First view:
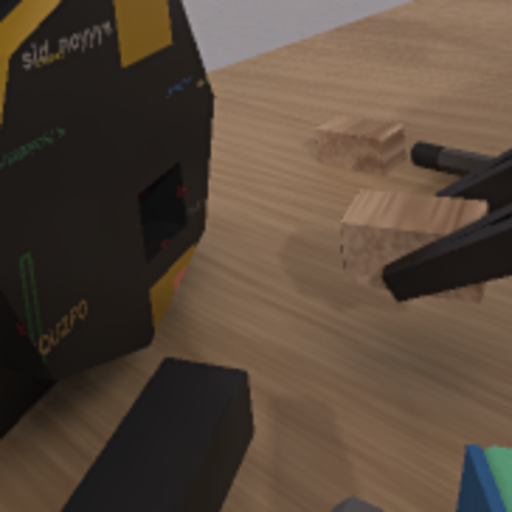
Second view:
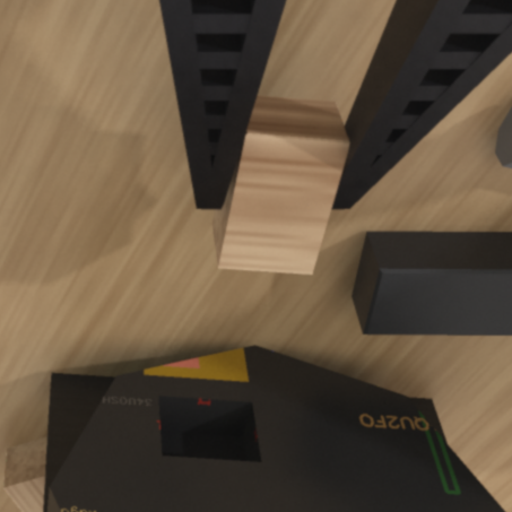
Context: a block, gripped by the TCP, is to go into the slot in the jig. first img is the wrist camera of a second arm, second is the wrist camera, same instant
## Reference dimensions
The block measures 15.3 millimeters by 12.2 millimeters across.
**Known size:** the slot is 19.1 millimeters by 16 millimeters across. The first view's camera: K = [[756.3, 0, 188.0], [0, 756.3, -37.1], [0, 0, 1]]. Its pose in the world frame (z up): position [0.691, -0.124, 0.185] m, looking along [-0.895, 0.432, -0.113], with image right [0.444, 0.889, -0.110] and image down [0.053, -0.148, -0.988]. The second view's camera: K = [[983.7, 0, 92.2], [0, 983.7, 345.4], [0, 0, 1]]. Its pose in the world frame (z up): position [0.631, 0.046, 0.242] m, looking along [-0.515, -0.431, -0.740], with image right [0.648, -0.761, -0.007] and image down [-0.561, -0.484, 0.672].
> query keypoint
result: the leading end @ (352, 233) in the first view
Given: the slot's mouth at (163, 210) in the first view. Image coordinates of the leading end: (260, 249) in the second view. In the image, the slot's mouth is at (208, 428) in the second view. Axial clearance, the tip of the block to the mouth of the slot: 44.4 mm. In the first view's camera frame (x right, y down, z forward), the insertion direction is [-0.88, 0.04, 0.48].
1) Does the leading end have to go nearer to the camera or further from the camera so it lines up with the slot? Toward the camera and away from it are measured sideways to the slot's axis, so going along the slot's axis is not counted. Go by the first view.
further
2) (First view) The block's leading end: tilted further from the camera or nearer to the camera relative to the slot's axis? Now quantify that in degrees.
0°
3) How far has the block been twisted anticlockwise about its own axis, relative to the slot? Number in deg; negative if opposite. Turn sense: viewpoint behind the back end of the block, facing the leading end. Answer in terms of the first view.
0
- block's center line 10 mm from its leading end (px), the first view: (404, 240)
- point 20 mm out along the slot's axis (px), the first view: (243, 221)
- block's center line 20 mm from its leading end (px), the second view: (286, 143)
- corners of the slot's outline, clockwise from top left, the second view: (158, 395), (252, 402), (261, 462), (162, 455)
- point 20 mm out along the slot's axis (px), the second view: (226, 353)
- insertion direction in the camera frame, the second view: [-0.09, 0.74, 0.67]
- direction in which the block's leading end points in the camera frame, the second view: [-0.08, 0.74, 0.67]
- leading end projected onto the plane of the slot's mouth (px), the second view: (214, 431)
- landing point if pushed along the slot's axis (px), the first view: (161, 208)
